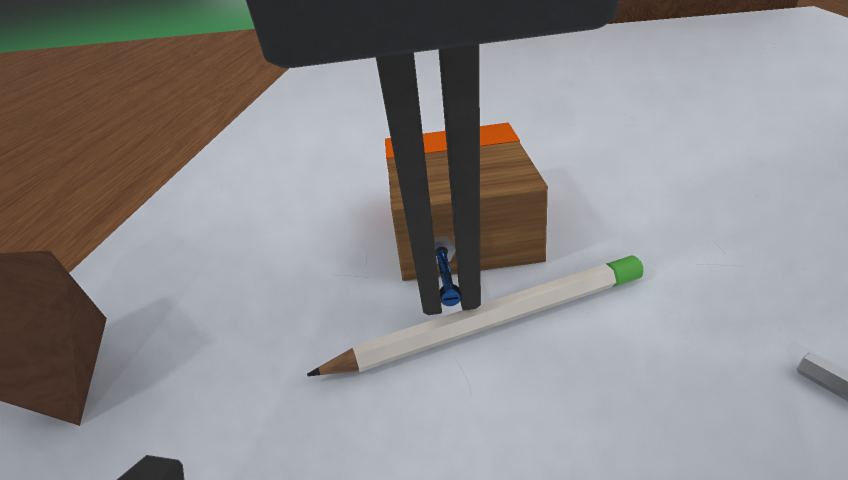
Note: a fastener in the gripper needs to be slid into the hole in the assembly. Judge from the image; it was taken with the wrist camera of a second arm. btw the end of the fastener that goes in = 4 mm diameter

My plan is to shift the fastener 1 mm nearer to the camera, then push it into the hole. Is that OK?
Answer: No. That move goes the wrong way. Move the fastener 1 mm further from the camera. Then slide it straight in.
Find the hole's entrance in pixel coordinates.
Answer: [441, 252]
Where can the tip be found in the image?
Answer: [441, 254]
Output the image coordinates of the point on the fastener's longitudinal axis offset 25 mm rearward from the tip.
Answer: [449, 293]
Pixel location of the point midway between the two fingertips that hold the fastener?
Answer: [451, 305]
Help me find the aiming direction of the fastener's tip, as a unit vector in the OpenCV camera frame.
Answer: [-0.09, -0.53, 0.84]
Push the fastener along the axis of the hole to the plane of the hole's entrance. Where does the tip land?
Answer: [440, 251]
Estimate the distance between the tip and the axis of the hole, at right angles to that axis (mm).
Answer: 1 mm
